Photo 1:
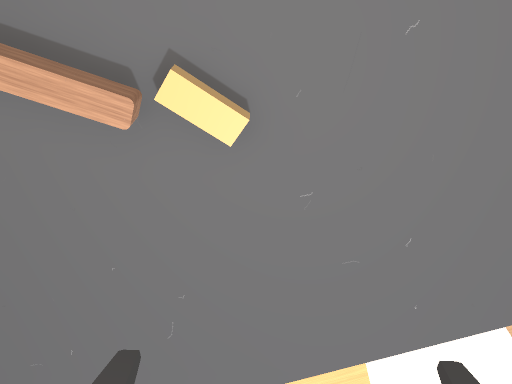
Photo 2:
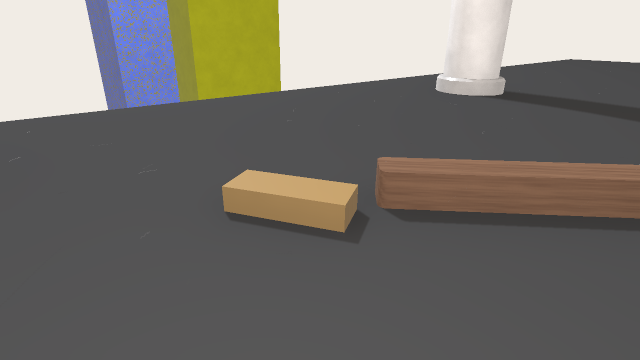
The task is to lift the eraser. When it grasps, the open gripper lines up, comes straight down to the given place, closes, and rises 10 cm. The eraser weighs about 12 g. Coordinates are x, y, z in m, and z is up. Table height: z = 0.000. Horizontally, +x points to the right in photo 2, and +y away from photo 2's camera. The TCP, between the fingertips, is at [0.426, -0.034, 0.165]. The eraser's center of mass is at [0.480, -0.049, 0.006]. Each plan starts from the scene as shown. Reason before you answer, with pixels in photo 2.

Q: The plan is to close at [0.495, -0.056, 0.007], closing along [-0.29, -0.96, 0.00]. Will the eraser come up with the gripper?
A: Open fingertips: [283, 264] and [350, 166]
Their height above the table: 0.007 m
Way in: clear.
The fingers overlap it by 0.005 m from their tips.
Width at the pads: 0.021 m
Once gripped, the pads press on it head-on.
Weight: about 12 g
Center of mass: [291, 198], 0.017 m horizontally from the middle of where it's gripped
The pads can hold that.
Answer: Yes.

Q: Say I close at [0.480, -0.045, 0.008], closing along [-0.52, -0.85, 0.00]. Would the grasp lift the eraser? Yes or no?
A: Open fingertips: [213, 235] and [342, 160]
Their height above the table: 0.008 m
Way in: clear.
The fingers overlap it by 0.004 m from their tips.
Width at the pads: 0.023 m
Once gripped, the pads press on it about 10° from head-on.
Weight: about 12 g
Center of mass: [291, 198], 0.002 m horizontally from the middle of where it's gripped
The pads can hold that.
Answer: Yes

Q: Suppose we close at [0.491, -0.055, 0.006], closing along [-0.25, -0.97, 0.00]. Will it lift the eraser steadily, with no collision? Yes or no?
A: Open fingertips: [275, 267] and [339, 166]
Their height above the table: 0.006 m
Way in: clear.
The fingers overlap it by 0.006 m from their tips.
Width at the pads: 0.022 m
Once gripped, the pads press on it about 5° from head-on.
Weight: about 12 g
Center of mass: [291, 198], 0.012 m horizontally from the middle of where it's gripped
The pads can hold that.
Answer: Yes
